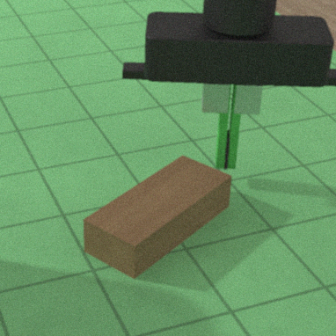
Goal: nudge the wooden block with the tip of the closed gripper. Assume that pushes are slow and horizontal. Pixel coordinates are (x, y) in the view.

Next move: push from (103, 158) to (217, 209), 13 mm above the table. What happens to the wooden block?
It slides, and turns clockwise by about 50° (seen from above).

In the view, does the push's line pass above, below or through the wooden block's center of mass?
Above it

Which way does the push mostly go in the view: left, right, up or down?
right
